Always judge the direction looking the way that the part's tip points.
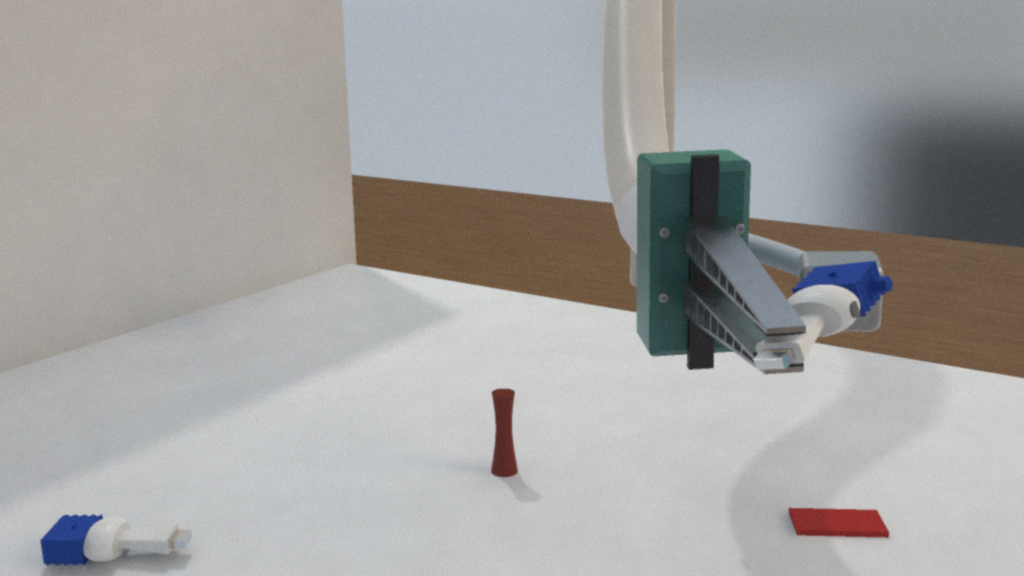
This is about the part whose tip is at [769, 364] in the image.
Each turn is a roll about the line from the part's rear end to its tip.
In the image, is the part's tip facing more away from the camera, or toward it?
toward
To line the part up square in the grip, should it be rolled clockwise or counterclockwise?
counterclockwise
